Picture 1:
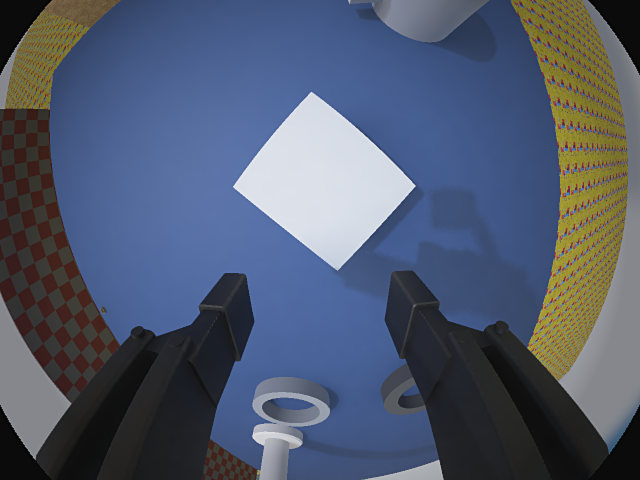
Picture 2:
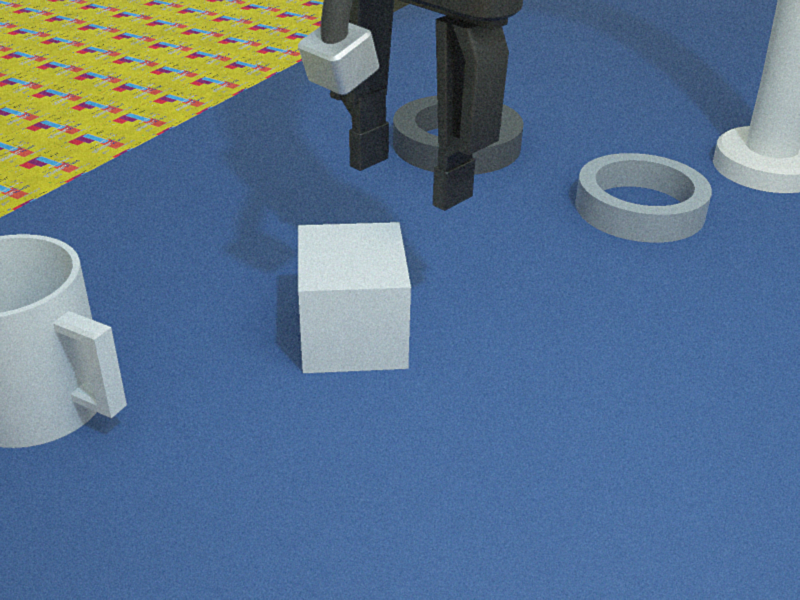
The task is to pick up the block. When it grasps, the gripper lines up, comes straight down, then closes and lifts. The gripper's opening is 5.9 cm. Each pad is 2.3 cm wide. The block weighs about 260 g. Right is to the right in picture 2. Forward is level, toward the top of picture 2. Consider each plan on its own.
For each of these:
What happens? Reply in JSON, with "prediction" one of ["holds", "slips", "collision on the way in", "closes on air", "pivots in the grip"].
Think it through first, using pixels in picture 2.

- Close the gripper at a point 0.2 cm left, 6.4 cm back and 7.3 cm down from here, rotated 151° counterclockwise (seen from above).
Open fingertips: [389, 311] and [418, 370]
Their height above the table: 2.2 cm
Way in: a finger hits the block at [403, 249].
Answer: {"prediction": "collision on the way in"}

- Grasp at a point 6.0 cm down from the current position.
Open fingertips: [374, 246] and [441, 281]
Their height above the table: 3.5 cm
Way in: clear.
The fingers overlap it by 2.5 cm from their tips.
They meet a corner or a slope.
That's too steep for friction to hold.
Answer: {"prediction": "slips"}
